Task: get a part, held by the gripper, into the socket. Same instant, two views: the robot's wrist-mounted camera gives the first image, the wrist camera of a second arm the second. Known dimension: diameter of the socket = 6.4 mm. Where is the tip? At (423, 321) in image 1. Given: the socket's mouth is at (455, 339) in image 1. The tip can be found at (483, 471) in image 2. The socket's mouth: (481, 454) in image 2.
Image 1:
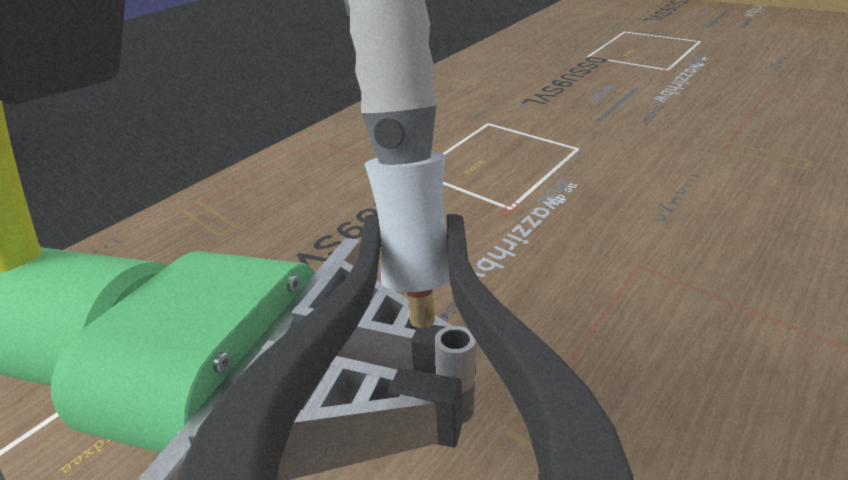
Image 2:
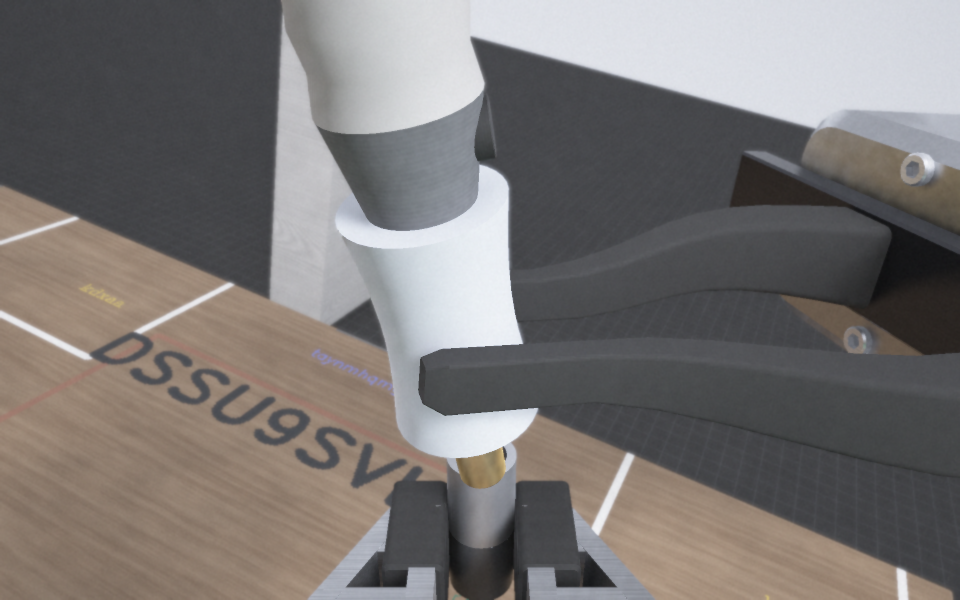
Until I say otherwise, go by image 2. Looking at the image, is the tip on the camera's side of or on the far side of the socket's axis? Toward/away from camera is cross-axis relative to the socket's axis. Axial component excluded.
Camera's side

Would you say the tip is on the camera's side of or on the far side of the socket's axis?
Camera's side
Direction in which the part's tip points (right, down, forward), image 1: [0.10, 0.94, 0.33]

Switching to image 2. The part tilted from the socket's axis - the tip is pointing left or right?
Right

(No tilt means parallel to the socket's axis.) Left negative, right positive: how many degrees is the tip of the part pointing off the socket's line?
9°
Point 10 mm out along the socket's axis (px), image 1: (454, 305)
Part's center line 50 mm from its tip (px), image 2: (395, 87)
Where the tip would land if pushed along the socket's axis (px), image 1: (423, 334)

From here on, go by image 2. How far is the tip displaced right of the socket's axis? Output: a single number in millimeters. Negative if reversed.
+0.2
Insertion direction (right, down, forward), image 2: [0.00, 0.88, 0.48]
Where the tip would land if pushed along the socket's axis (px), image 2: (483, 494)

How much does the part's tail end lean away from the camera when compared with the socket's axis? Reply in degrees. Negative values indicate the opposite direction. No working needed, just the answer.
-6

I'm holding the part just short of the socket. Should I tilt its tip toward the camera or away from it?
Toward the camera.
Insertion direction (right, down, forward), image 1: [0.04, 0.87, 0.49]
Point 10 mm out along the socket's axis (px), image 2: (481, 395)
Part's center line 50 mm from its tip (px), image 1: (398, 103)

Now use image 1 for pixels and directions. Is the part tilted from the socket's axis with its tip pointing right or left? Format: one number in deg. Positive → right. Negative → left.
+4
